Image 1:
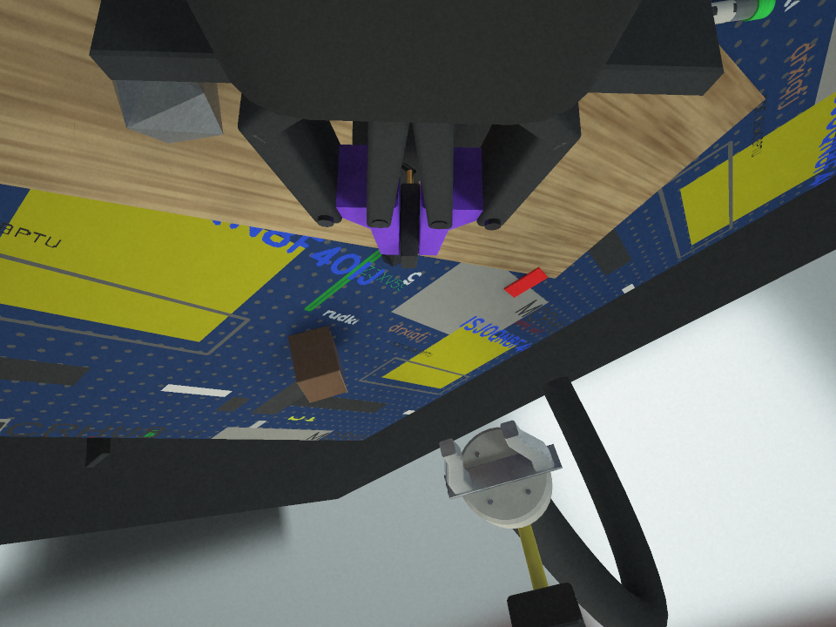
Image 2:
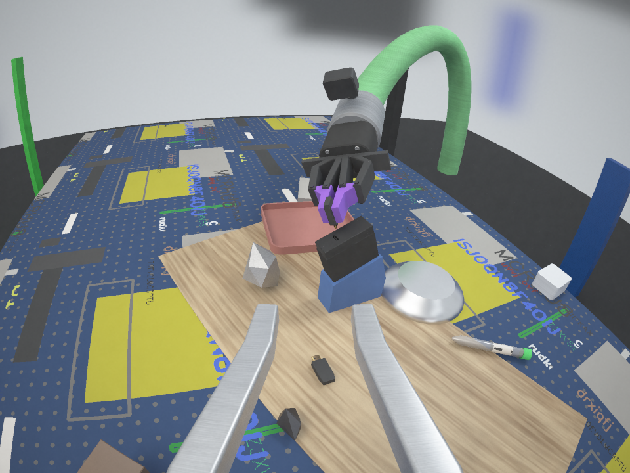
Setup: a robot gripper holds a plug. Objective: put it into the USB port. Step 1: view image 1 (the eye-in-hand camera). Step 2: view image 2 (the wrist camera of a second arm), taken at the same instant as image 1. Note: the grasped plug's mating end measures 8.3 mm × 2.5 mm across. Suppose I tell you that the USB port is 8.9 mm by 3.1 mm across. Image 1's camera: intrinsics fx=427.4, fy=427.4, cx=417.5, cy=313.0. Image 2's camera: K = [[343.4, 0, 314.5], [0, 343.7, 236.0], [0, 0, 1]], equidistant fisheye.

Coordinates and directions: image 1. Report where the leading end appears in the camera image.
(410, 175)
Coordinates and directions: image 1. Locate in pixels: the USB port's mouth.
(407, 168)
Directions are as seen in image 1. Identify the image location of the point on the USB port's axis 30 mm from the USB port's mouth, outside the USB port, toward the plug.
(409, 240)
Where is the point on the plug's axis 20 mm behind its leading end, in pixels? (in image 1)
(409, 227)
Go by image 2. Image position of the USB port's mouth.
(335, 237)
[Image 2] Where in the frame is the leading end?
(336, 225)
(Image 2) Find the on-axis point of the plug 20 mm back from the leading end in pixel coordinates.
(331, 210)
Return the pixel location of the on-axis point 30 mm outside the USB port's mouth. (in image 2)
(328, 214)
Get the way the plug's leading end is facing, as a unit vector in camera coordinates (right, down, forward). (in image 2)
[0.29, 0.69, 0.67]
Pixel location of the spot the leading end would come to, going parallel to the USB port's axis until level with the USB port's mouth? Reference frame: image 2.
(338, 232)
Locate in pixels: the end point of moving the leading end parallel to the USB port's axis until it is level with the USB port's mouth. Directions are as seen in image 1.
(409, 154)
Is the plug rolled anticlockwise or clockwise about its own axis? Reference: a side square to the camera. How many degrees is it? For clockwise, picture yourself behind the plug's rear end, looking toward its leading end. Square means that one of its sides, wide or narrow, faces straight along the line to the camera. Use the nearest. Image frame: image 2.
Unclear from this view: somewhere between 36° clockwise and 5° anticlockwise. A closer look or another angle would help.
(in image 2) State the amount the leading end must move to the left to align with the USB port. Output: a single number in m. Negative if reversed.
0.004
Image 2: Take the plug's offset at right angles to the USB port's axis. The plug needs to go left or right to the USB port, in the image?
Left
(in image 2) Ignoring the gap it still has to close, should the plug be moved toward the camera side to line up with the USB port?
Yes
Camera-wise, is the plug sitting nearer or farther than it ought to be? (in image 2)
farther
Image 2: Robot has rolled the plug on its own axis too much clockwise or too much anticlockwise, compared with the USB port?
clockwise
